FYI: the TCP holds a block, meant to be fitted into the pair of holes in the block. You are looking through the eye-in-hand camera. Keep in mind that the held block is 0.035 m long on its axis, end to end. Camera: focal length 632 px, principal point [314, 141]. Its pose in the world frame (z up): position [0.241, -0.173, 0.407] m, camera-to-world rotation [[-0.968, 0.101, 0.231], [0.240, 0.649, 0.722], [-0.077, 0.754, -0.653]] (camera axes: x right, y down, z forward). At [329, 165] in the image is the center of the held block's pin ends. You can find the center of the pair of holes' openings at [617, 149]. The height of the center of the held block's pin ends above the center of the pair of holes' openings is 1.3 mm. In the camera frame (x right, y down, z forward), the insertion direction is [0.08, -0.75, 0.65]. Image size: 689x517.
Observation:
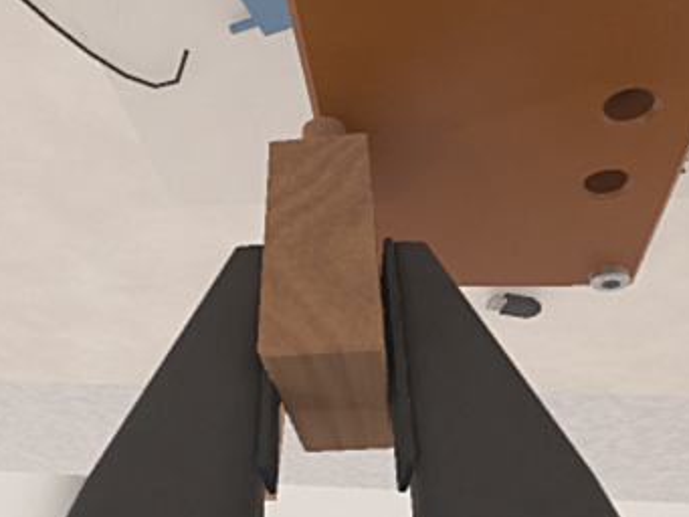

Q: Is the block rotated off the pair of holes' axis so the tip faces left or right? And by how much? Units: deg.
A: Left, 4.8 degrees
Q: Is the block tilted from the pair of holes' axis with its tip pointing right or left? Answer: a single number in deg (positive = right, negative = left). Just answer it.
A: -4.8
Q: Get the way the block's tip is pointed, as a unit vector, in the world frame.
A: [0.08, -0.01, -1.00]
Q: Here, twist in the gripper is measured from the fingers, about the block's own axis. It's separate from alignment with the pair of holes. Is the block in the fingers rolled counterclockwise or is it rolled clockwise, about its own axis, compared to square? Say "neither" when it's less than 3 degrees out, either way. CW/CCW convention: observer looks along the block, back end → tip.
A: Counterclockwise
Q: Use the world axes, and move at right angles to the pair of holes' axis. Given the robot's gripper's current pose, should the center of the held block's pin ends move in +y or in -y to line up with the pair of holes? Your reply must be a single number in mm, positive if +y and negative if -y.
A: 4
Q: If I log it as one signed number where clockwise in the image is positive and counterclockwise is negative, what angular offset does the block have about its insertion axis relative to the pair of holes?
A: 1.9°
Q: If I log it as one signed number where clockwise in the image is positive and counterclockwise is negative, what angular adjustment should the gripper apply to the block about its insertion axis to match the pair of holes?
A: -1.9°
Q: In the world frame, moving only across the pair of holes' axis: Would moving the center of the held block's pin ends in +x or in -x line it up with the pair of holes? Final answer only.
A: -x
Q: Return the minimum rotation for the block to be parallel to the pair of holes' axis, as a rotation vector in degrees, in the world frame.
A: [0, 5, 0]
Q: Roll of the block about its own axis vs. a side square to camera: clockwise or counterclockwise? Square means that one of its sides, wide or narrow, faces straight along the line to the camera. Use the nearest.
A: Counterclockwise
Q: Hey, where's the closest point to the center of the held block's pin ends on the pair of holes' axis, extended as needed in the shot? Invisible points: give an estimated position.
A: [619, 157]
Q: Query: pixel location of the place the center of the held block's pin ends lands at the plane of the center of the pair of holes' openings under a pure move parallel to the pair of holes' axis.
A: [330, 158]
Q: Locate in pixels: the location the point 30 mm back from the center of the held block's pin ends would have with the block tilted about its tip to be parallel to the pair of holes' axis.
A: [313, 368]
